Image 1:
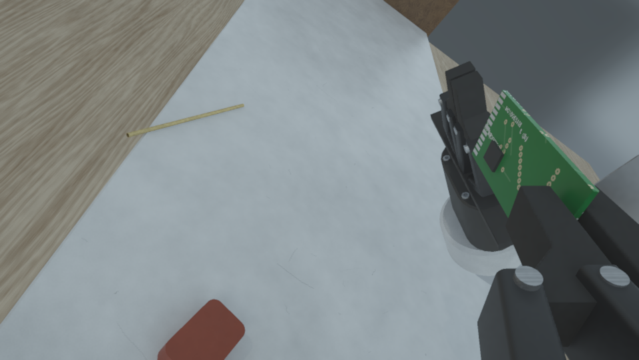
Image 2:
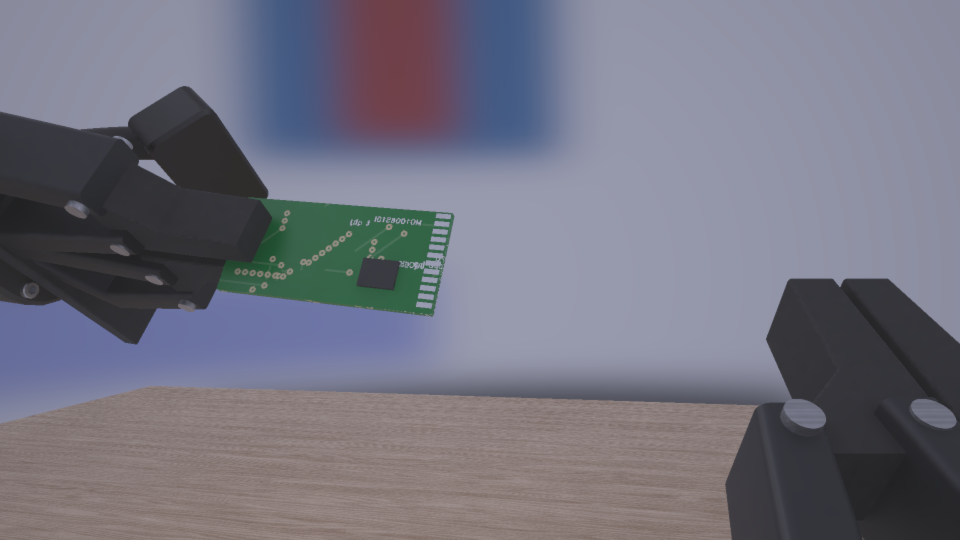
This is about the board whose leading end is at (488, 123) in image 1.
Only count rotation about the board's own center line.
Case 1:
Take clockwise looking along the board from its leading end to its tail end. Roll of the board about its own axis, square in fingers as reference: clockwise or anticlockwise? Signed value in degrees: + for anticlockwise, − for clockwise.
10

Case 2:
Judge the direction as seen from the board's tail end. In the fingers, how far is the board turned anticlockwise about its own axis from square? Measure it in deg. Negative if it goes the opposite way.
-10

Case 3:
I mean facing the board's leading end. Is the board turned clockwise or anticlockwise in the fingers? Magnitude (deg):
Anticlockwise, 10 deg
